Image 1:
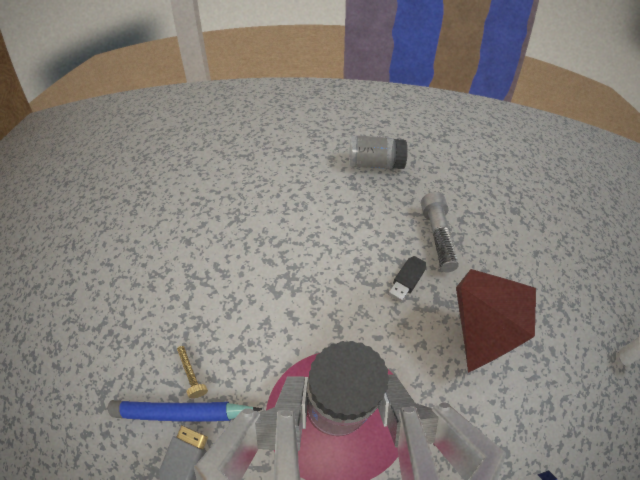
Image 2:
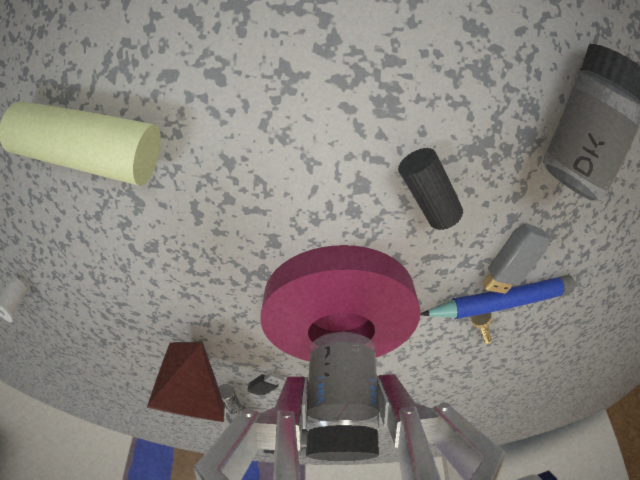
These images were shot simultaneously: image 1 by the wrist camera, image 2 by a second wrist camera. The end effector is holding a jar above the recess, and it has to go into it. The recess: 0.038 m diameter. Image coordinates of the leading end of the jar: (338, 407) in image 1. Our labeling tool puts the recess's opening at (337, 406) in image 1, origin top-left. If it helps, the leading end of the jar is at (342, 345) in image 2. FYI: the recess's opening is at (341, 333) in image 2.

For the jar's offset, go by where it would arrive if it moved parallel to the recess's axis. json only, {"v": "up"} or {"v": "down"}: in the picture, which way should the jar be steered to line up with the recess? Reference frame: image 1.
{"v": "up"}

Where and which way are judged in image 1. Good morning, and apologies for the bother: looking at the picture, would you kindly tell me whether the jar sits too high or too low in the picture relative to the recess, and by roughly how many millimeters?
Too low, by 2.3 mm
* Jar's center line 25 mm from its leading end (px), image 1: (342, 397)
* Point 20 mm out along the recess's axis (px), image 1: (339, 400)

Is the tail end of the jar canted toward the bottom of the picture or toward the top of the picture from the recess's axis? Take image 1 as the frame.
Up
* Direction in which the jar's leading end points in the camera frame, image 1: [-0.03, 0.69, 0.72]
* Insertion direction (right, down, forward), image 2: [0.00, -0.61, 0.79]
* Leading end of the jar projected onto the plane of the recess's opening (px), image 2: (341, 331)

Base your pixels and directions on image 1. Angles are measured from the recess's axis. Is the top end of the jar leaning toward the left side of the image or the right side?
Right side

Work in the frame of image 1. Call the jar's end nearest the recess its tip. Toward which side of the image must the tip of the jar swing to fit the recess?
Right
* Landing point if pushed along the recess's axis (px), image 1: (337, 409)
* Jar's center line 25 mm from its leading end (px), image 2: (342, 388)
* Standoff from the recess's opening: 9.7 mm

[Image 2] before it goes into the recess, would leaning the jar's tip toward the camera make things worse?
yes

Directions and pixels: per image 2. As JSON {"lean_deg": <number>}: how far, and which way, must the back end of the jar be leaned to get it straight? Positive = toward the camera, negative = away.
{"lean_deg": 3}
